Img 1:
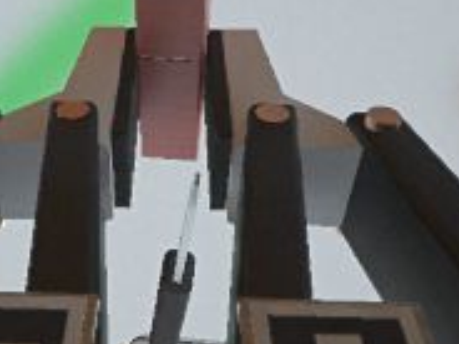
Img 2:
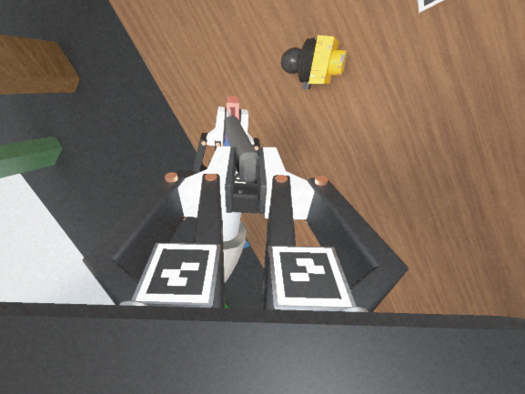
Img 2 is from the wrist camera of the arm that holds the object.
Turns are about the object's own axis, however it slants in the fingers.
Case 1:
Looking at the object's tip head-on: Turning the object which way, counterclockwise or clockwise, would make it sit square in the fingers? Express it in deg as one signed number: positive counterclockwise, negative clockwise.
0
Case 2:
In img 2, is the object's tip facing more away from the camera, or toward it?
Away
